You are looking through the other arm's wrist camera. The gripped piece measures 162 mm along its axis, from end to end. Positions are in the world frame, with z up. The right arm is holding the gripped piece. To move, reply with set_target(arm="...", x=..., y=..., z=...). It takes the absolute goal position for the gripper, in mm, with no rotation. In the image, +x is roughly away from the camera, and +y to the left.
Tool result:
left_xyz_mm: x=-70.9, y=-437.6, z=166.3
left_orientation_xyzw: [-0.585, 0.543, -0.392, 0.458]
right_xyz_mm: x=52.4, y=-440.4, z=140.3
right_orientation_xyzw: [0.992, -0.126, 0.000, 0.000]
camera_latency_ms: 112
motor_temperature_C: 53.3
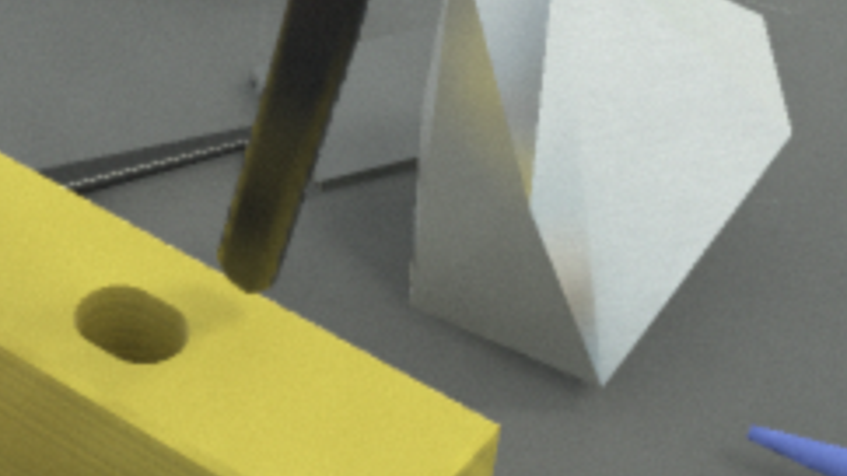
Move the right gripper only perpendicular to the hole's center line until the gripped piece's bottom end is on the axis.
set_target(arm="right", x=48.9, y=-426.9, z=140.3)
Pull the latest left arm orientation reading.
[-0.585, 0.543, -0.392, 0.458]
